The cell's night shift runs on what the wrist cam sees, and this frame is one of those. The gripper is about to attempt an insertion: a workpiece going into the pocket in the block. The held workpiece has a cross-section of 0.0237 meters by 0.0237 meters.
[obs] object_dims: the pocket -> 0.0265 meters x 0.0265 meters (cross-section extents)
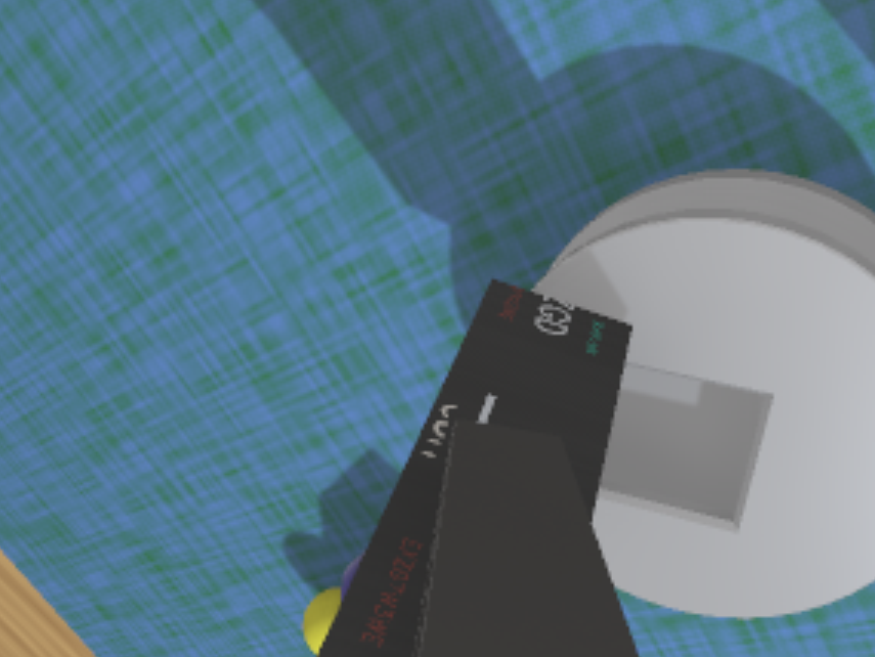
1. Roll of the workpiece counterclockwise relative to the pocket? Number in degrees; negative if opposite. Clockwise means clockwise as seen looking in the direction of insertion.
-12
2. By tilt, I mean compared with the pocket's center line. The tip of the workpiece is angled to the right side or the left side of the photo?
It is angled to the left side.
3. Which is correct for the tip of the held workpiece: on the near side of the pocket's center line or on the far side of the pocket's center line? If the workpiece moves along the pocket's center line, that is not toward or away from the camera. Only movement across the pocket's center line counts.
near side
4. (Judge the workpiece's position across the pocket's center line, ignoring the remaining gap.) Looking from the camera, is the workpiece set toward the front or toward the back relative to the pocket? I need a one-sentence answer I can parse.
It is set toward the front.
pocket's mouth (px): [670, 447]
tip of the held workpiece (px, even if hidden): [542, 361]
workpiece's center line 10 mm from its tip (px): [532, 393]
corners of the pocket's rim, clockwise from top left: [605, 364], [764, 399], [732, 526], [589, 490]
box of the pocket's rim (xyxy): [589, 364, 764, 526]
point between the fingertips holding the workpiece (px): [482, 512]
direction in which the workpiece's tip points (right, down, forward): [0.21, -0.64, 0.74]
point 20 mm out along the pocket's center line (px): [642, 514]
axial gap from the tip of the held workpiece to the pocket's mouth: 4 mm
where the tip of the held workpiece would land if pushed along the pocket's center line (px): [549, 351]
